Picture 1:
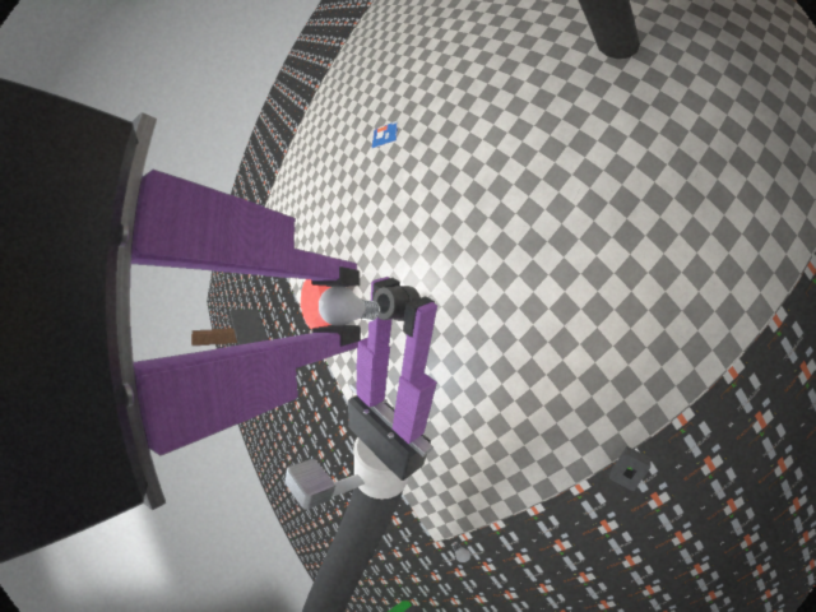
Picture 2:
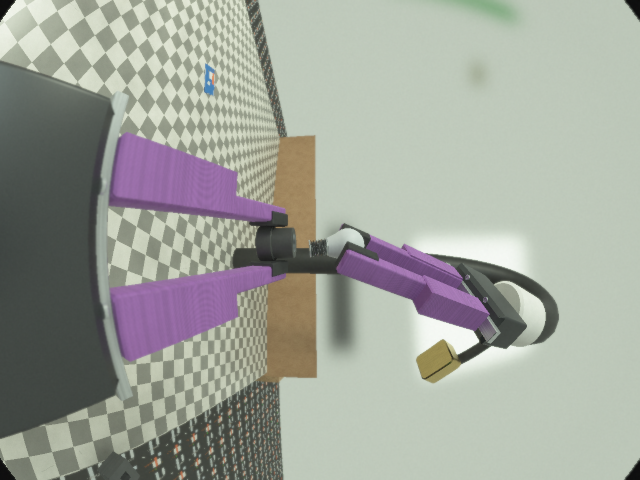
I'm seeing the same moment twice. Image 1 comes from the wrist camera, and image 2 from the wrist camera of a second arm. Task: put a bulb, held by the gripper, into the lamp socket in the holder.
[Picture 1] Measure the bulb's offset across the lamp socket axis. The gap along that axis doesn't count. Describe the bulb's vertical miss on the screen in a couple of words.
Too far down
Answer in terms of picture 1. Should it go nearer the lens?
No
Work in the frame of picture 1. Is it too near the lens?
Yes
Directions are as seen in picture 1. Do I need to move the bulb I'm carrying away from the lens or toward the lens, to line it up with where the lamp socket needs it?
I need to move it away from the lens.
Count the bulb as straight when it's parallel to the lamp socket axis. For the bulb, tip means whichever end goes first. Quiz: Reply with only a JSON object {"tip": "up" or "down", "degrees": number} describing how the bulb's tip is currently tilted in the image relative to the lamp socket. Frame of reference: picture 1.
{"tip": "down", "degrees": 8}
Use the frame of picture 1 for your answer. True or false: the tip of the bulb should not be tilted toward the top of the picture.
False
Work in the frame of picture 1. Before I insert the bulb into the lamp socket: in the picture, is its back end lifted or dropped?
Lifted
